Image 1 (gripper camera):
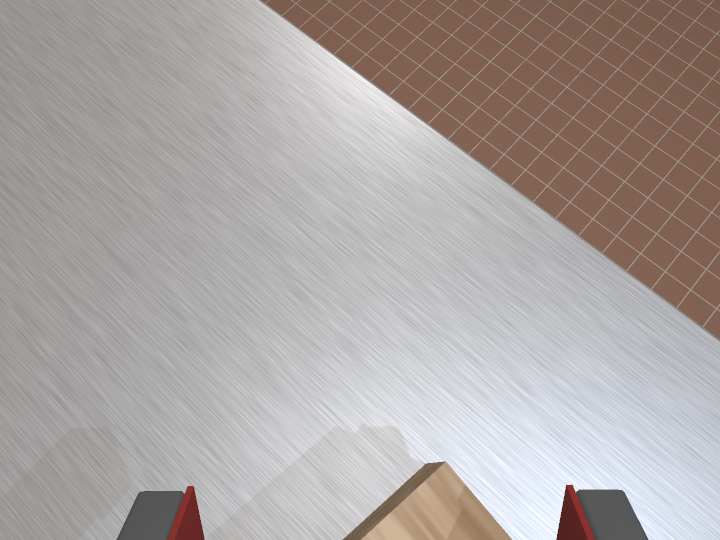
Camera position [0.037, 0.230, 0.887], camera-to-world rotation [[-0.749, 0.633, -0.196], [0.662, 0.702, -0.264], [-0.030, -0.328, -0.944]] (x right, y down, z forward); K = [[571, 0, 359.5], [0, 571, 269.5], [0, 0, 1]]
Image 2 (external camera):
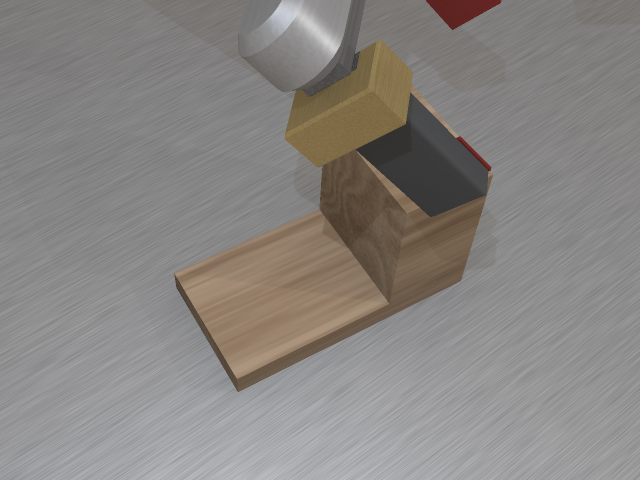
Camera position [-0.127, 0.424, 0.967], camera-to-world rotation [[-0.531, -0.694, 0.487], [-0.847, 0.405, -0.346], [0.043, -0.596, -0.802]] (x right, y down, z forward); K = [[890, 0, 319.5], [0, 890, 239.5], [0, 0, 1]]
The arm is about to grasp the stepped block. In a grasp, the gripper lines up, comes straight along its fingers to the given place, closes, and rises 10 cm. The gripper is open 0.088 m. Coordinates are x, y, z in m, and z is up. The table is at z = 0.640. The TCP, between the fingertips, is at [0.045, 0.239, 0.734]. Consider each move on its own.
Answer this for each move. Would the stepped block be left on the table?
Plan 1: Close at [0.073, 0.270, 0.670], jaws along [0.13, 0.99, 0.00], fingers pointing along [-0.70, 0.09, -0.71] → No
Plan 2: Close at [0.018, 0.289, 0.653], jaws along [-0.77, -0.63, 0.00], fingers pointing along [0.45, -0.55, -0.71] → Yes
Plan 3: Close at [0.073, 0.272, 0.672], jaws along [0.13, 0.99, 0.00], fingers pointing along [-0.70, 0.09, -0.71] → No
